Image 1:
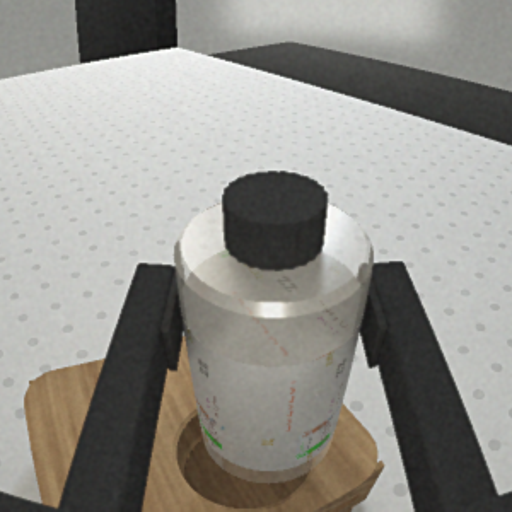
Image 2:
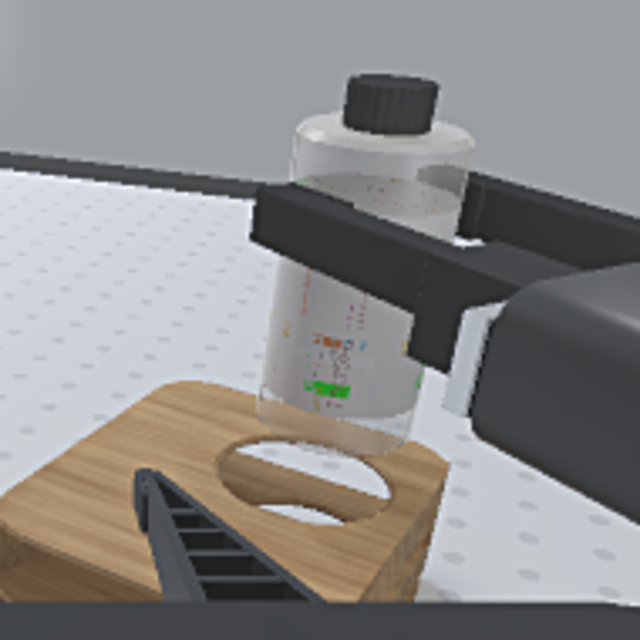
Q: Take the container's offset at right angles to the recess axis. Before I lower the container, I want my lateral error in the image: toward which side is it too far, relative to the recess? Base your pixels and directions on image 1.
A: The right.
